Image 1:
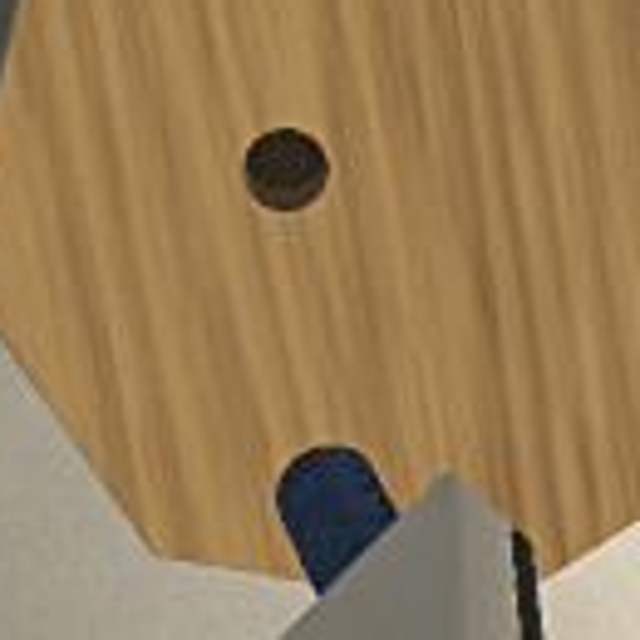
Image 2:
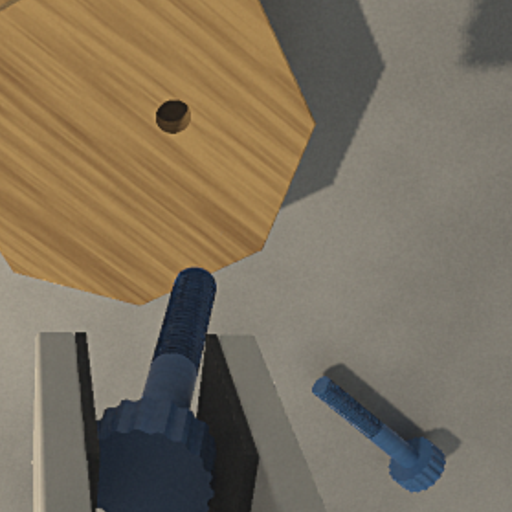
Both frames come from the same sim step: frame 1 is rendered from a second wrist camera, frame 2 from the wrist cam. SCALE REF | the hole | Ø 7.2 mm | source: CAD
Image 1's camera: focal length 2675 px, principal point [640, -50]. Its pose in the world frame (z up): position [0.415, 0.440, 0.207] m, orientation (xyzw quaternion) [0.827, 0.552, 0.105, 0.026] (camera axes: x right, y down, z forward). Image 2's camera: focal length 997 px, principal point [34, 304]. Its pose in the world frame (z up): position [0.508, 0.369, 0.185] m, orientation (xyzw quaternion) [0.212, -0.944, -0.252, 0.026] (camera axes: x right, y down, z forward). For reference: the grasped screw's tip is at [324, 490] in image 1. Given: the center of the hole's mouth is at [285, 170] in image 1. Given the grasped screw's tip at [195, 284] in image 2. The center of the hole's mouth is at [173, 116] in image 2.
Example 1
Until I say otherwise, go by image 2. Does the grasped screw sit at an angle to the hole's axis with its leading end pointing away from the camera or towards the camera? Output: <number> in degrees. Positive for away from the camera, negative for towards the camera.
-1
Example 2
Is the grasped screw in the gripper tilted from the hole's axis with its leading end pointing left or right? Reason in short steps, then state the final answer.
Leading end at [195, 284]
30 mm back along its center line: [162, 416]
If it were straight, that would be at [217, 408]
The difference has a component of 56.1 px left
At about 8.83 px/mm, that's 56.1 / 8.83 = 6.4 mm
Its tail end leans asin(6.4 / 30) = 12° that way, so its leading end points right
=> Right
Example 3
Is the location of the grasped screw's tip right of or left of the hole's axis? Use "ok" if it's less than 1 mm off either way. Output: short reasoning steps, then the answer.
Leading end at [195, 284], hole at [173, 116]
Gap along the axis ≈ 72.4 mm
Pushed straight in, it lands at [166, 116]
Its miss has a component of 6.9 px left
Scale that way ≈ 5.0 px/mm
Offset = 6.9 / 5.0 = 1.4 mm
=> Left
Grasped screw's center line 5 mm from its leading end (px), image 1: [344, 528]
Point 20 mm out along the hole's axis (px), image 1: [289, 233]
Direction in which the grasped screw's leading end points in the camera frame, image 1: [-0.33, -0.24, 0.91]
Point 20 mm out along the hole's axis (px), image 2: [180, 151]
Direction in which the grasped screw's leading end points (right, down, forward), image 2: [0.26, -0.53, 0.81]
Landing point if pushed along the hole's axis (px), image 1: [298, 181]
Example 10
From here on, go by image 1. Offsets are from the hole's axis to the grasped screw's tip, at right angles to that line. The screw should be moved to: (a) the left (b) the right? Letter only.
a
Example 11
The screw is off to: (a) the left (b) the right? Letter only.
b
